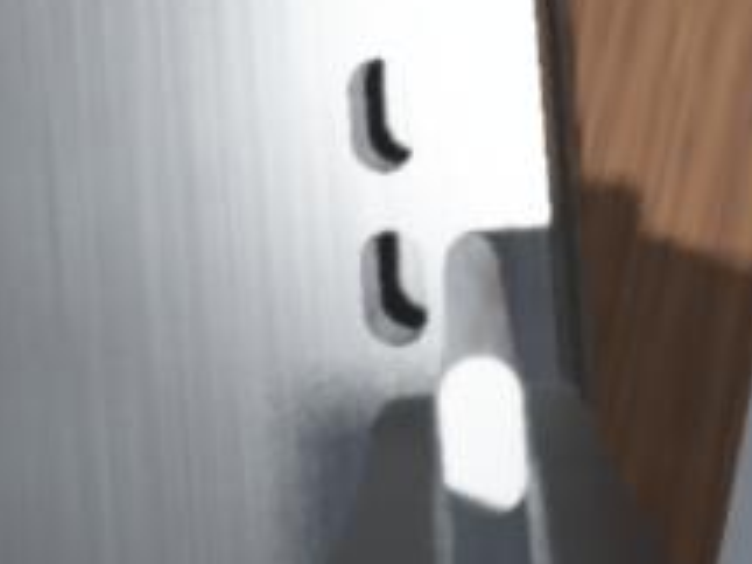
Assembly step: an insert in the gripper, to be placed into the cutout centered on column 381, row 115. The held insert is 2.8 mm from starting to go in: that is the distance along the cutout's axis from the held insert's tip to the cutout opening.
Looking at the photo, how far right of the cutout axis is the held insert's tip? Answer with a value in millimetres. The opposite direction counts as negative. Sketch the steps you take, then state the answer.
Tip at [472, 287], cutout at [381, 115]
Gap along the axis ≈ 2.8 mm
Pushed straight in, it lands at [477, 281]
Its miss has a component of 96.4 px right
Scale that way ≈ 8.45 px/mm
Offset = 96.4 / 8.45 = 11.4 mm
Answer: 11.4

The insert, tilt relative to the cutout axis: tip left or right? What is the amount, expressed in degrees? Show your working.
Tip at [472, 287]
50 mm back along its center line: [483, 435]
If it were straight, that would be at [341, 456]
The difference has a component of 138.5 px right
At about 12.57 px/mm, that's 138.5 / 12.57 = 11.0 mm
Its back end leans asin(11.0 / 50) = 13° that way, so its tip points left
Answer: 13 deg left

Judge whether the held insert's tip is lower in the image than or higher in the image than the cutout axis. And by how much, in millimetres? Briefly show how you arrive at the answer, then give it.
Tip at [472, 287], cutout at [381, 115]
Gap along the axis ≈ 2.8 mm
Pushed straight in, it lands at [477, 281]
Its miss has a component of 162.1 px down in the image
Scale that way ≈ 8.67 px/mm
Offset = 162.1 / 8.67 = 18.7 mm
Answer: 18.7 mm lower

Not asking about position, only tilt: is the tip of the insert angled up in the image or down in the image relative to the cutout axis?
down

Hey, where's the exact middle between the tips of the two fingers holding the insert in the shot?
[481, 408]

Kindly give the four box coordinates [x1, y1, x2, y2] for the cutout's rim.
[346, 56, 415, 174]

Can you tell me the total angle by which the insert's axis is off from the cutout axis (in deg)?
13

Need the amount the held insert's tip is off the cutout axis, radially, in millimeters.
21.9
